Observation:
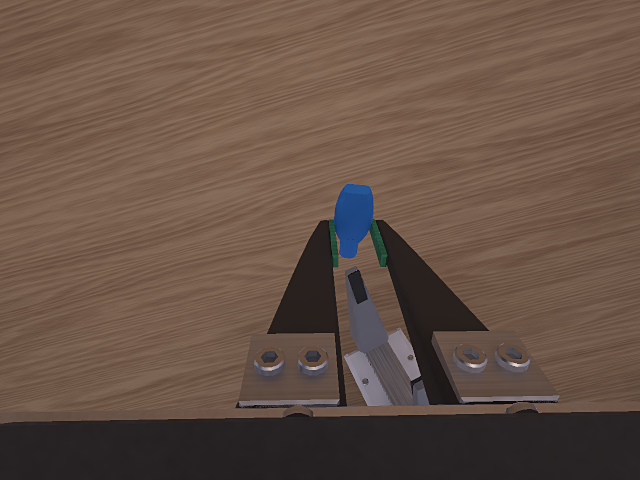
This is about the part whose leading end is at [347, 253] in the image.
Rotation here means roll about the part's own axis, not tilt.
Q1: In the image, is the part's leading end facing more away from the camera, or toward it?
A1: Away

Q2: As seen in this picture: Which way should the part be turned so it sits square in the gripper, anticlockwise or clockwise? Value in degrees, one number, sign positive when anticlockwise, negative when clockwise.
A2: 7

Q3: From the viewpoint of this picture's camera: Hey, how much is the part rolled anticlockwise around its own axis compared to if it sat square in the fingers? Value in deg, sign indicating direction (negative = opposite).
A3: -7
